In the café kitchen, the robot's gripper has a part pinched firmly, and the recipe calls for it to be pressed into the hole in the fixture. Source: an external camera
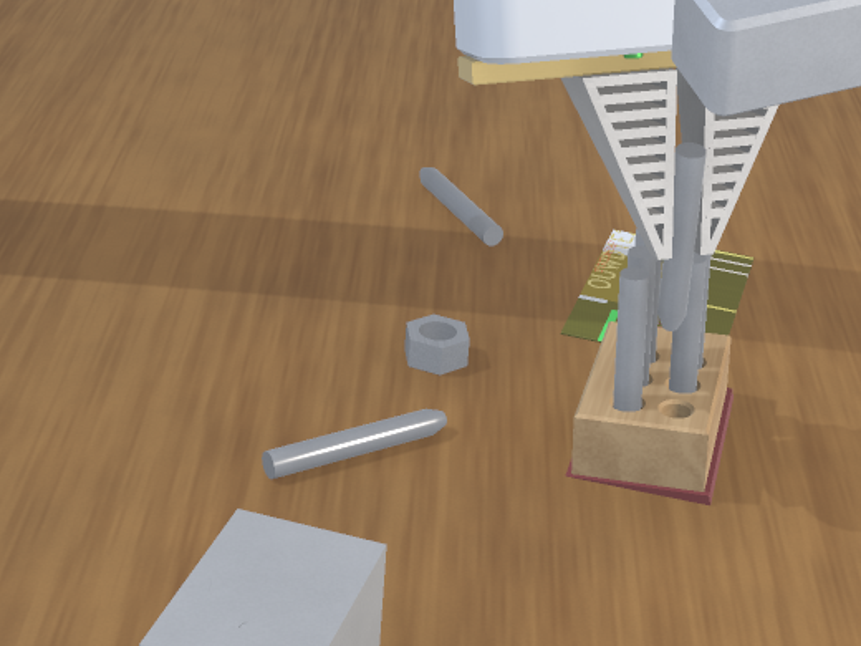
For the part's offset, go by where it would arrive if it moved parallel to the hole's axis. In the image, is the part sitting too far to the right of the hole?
No

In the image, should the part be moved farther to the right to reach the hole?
Yes

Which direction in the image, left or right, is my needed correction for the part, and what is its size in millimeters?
Right, 3.4 mm

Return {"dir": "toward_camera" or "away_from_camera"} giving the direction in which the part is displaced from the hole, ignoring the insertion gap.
{"dir": "away_from_camera"}

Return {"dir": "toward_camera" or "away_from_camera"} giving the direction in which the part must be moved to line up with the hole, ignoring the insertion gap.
{"dir": "toward_camera"}

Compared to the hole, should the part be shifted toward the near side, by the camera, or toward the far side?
Toward the near side, 1.4 mm.

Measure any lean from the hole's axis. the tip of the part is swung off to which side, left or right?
left

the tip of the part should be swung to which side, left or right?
right

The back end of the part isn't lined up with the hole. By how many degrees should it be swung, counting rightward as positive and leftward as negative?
-2°

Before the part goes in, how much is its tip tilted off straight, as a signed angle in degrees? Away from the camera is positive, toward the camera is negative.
+8°

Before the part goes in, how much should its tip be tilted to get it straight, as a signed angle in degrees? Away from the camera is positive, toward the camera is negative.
-8°

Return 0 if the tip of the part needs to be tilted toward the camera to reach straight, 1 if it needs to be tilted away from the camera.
0
